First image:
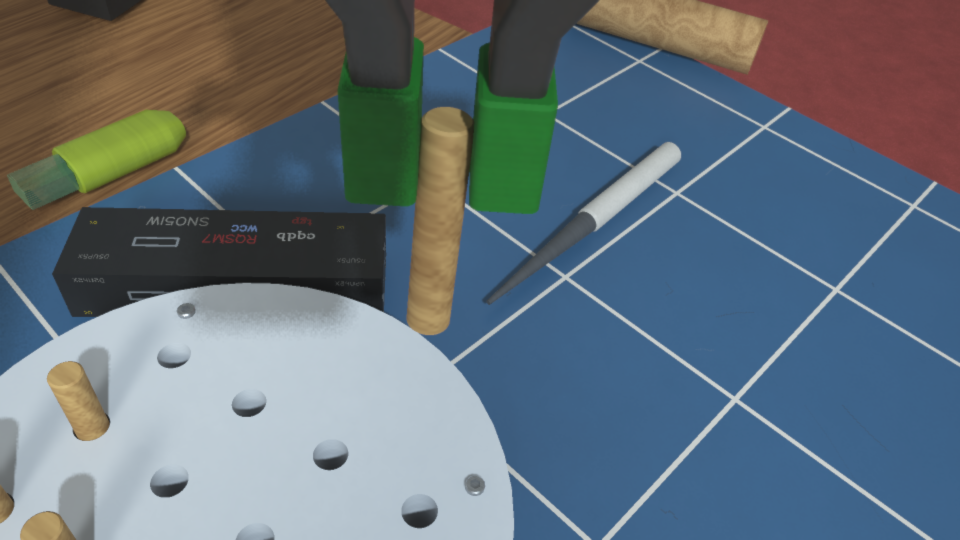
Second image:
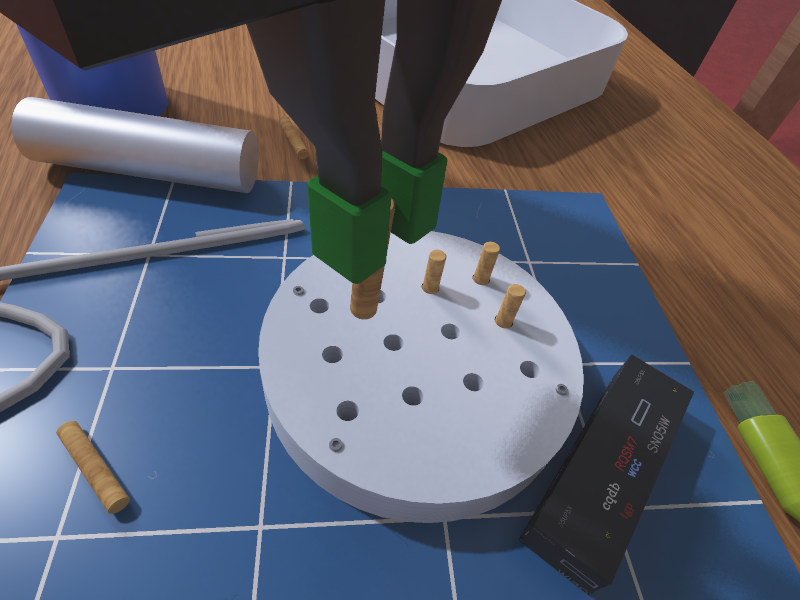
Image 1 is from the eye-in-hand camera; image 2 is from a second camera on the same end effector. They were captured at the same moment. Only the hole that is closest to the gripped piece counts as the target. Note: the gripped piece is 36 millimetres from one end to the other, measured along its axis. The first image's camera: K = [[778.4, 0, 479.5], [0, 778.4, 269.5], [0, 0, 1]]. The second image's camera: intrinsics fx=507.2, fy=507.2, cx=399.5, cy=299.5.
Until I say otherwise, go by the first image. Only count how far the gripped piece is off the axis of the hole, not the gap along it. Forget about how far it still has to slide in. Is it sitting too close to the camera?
No
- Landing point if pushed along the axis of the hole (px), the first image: (419, 497)
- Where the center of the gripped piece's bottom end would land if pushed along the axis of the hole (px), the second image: (354, 416)
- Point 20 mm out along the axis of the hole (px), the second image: (349, 379)
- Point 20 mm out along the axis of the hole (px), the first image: (422, 460)
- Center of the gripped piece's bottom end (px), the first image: (428, 320)
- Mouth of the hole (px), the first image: (419, 510)
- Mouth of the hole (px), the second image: (347, 410)
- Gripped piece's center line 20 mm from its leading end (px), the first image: (438, 219)
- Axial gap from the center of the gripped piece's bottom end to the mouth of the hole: 5.7 cm
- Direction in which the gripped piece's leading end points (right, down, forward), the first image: [-0.12, 0.74, 0.67]

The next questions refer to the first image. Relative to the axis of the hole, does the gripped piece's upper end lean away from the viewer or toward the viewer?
Away

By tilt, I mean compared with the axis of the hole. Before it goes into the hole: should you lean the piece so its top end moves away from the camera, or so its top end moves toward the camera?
toward
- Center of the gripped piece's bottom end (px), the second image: (363, 309)

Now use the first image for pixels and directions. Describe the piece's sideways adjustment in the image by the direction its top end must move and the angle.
Left, 2°
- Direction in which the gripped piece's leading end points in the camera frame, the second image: [-0.14, 0.58, 0.81]

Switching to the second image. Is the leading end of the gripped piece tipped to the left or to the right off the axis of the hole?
Left

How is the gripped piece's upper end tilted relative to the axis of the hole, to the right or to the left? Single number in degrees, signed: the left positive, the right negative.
-2

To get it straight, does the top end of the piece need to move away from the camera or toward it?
Away

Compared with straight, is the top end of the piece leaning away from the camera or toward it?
Toward
